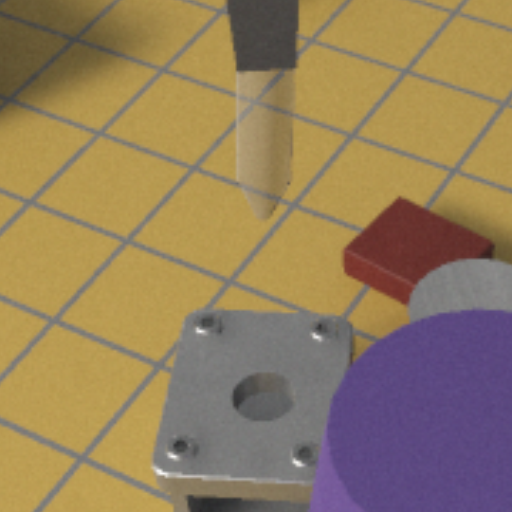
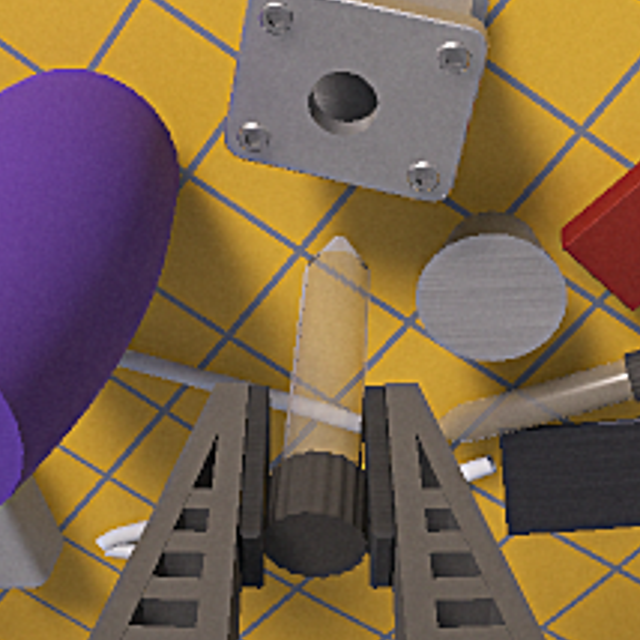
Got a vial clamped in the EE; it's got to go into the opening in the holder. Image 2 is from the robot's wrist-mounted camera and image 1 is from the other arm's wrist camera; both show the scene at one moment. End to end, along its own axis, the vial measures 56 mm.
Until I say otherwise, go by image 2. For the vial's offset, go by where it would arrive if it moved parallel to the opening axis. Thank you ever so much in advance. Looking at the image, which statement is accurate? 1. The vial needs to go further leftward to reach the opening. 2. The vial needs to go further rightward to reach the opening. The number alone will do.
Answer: 1
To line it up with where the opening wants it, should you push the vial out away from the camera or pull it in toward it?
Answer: Pull in
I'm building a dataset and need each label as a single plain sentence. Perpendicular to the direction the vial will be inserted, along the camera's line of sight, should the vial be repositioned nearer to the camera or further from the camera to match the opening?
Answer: It should be repositioned nearer to the camera.
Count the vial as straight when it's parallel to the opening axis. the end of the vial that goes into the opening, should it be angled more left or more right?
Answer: right
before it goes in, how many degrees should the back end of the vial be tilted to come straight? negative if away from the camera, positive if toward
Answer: +5°
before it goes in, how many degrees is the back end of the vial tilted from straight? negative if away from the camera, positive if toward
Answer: -5°
